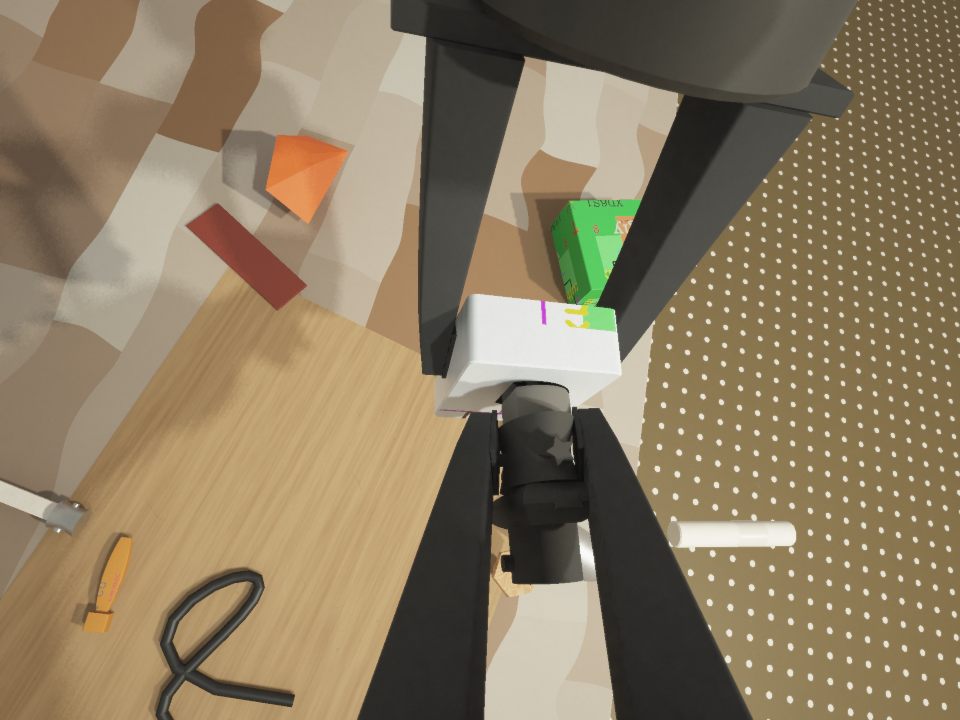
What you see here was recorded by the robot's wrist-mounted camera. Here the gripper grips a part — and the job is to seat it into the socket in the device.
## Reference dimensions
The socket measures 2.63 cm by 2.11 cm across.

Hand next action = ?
Swing the part's tail end 2.6° left and 3.4° towards the camera, pivoting on its leading end. Roll it 3.9° clockwise, as seen from its tail end. Shift the part 6 mm away from the camera. Then guide it straight in.
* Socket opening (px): [527, 394]
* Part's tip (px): [529, 395]
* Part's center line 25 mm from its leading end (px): [537, 478]
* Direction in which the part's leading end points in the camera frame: [-0.06, -0.95, 0.32]
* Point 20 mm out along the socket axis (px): [530, 456]
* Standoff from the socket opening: 2 mm
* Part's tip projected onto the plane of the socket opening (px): [529, 387]
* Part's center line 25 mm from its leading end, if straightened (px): [533, 477]
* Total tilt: 4.2°
